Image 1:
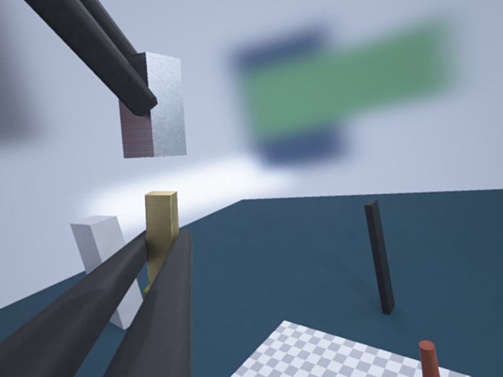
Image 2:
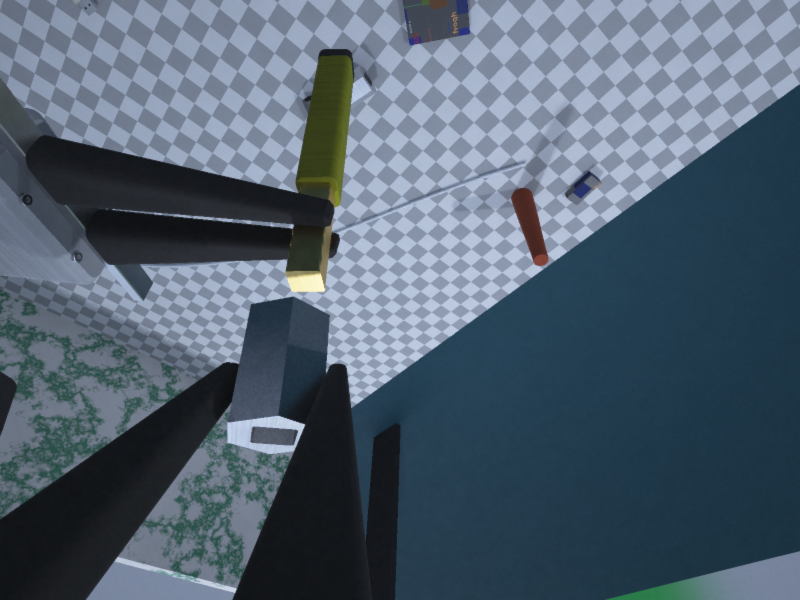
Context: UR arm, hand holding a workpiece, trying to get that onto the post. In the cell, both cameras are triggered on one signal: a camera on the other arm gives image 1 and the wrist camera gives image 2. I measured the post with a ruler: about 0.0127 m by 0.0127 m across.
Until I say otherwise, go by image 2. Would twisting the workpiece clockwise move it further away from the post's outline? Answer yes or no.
Yes
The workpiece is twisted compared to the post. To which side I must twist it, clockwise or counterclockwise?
Counterclockwise
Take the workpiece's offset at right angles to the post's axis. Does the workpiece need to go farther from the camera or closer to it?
Closer to the camera, by 1.0 mm.
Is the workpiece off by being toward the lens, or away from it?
Away from the lens, 1.0 mm.
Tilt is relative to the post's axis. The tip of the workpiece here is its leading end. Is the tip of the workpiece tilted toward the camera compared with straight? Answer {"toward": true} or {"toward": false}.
{"toward": false}
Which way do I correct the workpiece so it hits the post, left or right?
right
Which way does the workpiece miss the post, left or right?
left
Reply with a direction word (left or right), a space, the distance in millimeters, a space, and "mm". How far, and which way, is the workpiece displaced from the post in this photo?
left 3.7 mm
